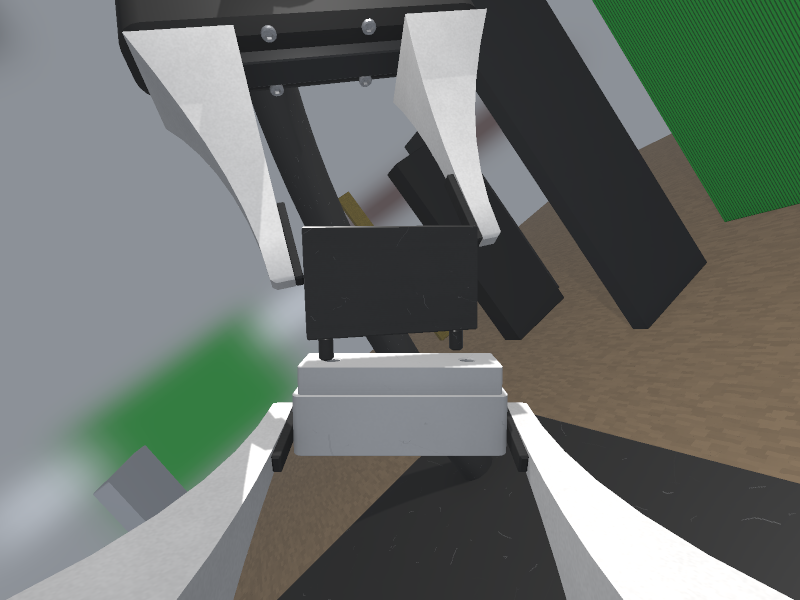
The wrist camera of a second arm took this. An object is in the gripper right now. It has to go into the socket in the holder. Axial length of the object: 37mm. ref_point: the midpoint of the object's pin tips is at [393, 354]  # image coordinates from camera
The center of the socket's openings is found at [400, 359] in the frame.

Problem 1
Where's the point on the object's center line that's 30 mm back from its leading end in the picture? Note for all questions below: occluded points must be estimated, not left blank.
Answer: [391, 250]
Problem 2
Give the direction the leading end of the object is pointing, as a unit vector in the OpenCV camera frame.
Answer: [0.02, 0.99, 0.11]
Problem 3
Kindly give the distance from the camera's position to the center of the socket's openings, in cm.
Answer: 12.4 cm
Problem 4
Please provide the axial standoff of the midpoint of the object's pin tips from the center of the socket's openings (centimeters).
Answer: 0.10 cm
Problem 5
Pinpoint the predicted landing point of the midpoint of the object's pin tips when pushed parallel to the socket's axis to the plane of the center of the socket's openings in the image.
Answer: [393, 357]
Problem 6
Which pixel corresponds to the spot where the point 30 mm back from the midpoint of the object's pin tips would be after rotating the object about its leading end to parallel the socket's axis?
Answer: [393, 250]
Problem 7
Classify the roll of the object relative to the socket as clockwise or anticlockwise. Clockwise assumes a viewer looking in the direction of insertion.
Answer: Anticlockwise
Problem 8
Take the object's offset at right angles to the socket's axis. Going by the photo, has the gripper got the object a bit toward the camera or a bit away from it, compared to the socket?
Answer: A bit away from the camera, 2.1 mm.
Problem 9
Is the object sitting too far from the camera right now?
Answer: Yes
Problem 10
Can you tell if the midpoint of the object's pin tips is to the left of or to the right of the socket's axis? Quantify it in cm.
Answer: Left, 0.18 cm
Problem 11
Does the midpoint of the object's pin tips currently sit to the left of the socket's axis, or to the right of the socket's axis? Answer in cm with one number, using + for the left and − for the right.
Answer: 0.18
